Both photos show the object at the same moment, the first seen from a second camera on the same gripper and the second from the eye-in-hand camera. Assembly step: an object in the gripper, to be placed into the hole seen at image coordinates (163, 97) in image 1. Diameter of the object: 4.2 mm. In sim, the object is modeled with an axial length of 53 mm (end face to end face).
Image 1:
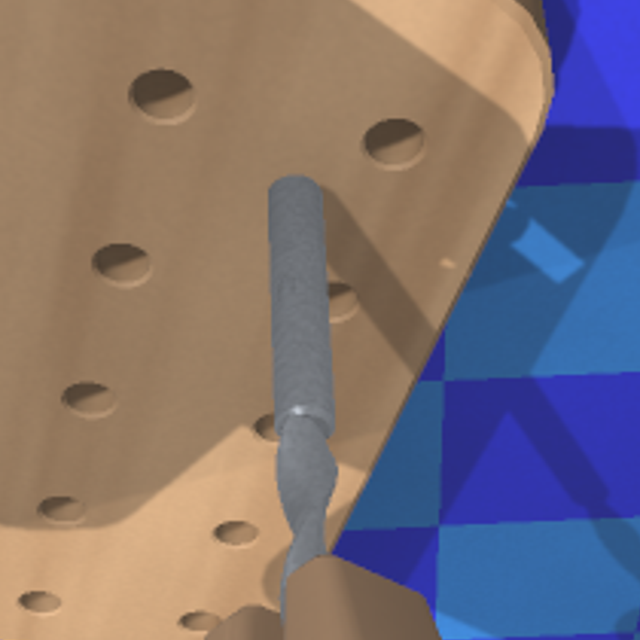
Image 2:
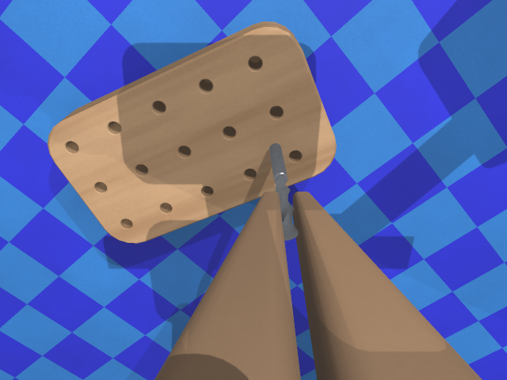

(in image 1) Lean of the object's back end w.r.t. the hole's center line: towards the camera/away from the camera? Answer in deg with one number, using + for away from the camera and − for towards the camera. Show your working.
Leading end at (294, 192)
30 mm back along its center line: (308, 503)
If it were straight, that would be at (301, 508)
The difference has a component of 5.2 px towards the camera
At about 8.91 px/mm, that's 5.2 / 8.91 = 0.6 mm
Its back end leans asin(0.6 / 30) = 1° that way, so its leading end points away from the camera
Answer: -1
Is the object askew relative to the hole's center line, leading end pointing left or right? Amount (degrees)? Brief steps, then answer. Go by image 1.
Leading end at (294, 192)
30 mm back along its center line: (308, 503)
If it were straight, that would be at (301, 508)
The difference has a component of 6.3 px right
At about 15.13 px/mm, that's 6.3 / 15.13 = 0.4 mm
Its back end leans asin(0.4 / 30) = 1° that way, so its leading end points left
Answer: Left, 1 degree
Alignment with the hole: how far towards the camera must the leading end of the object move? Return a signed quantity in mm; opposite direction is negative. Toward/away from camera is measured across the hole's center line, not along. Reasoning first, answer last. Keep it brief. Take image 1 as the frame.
Image 1: leading end at (294, 192), hole at (163, 97)
Image 2: leading end at (275, 148), hole at (276, 112)
Let g be the gap along the axis, d the offset away from image 1's camera, and s the offset to the right in image 1
s ≈ 9.9 mm
In image 1 it looks 6.2 mm out along the axis: 0.64 g + 0.77 d - 0.05 s = 6.2
In image 2 it looks -2.3 mm across the axis (right is positive): -0.9 d + 0.44 s = -2.3
Solving: g = 1.6 mm, d = 7.4 mm
Answer: +7.4
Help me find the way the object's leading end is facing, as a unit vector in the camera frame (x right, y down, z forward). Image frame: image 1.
[-0.05, -0.81, 0.58]
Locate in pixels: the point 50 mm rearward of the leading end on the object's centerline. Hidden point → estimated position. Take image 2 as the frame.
(289, 229)
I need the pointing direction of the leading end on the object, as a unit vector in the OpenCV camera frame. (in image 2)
[-0.02, -0.48, 0.88]
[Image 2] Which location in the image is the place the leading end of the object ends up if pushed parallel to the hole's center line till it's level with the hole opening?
(275, 146)
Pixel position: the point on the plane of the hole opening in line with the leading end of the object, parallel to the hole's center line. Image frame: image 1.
(294, 179)
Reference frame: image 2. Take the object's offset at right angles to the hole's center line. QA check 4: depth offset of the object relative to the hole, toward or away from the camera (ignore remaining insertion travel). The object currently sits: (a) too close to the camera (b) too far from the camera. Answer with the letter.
b
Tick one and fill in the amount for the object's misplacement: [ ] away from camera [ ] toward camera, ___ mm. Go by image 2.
Away from camera, 12.2 mm
